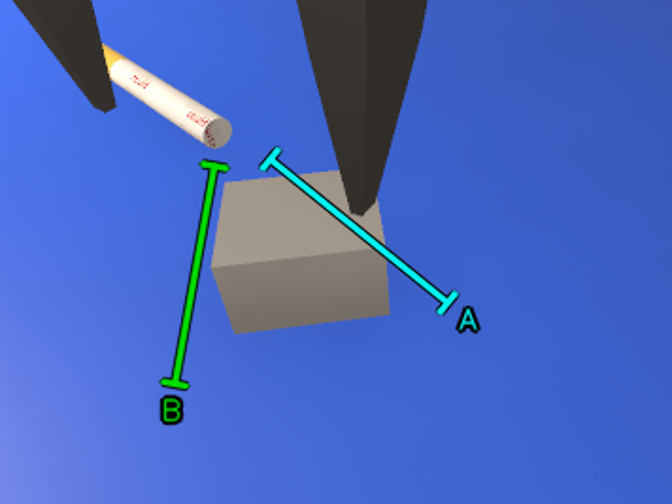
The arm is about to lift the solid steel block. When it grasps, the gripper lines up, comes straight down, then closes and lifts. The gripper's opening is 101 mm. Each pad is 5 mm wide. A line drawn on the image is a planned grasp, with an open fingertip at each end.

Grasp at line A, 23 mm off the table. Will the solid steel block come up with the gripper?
No
